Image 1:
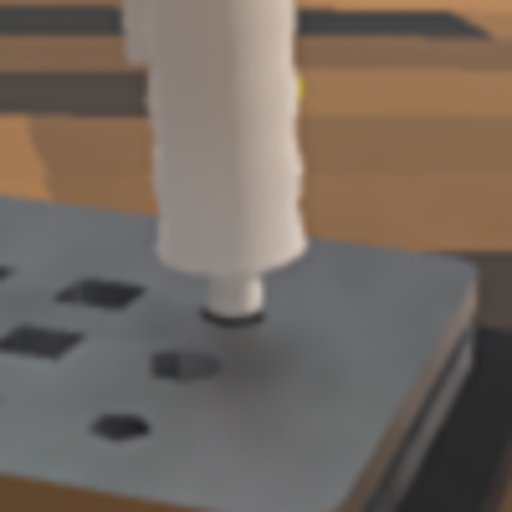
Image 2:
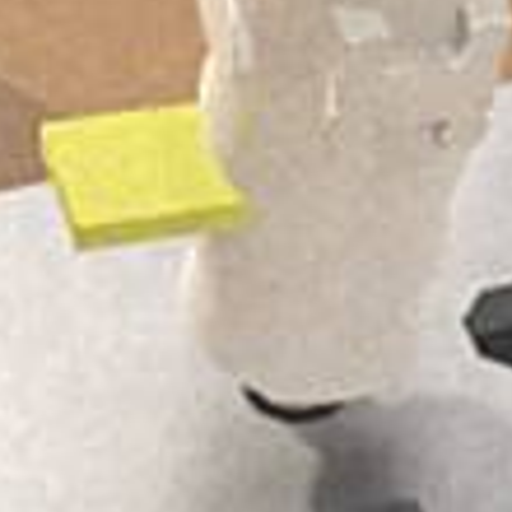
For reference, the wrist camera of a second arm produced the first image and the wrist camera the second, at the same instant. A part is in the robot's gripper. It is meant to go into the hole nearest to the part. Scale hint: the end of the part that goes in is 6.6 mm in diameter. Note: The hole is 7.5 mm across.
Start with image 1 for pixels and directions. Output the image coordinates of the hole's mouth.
(233, 313)
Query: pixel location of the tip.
(234, 306)
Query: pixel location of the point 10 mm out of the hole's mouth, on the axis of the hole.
(236, 236)
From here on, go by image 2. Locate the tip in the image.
(293, 373)
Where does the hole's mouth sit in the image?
(296, 381)
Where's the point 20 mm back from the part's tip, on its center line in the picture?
(327, 183)
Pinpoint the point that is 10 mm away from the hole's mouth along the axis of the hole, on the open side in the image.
(296, 287)
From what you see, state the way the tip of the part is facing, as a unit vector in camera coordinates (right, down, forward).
[-0.15, 0.56, 0.81]
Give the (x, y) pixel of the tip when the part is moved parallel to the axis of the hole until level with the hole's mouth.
(293, 381)
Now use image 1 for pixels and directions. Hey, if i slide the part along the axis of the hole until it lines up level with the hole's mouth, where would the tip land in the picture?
(233, 313)
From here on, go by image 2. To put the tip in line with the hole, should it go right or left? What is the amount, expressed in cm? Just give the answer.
0.02 cm right
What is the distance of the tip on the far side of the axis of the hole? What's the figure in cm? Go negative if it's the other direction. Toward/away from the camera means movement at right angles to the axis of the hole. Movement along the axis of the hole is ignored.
-0.01
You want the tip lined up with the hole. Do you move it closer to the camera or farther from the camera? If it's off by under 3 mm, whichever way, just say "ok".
ok
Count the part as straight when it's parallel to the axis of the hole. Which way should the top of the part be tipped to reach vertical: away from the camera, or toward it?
away
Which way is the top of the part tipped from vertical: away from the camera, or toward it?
toward
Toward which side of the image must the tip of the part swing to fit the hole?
Right
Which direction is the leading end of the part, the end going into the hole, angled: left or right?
left
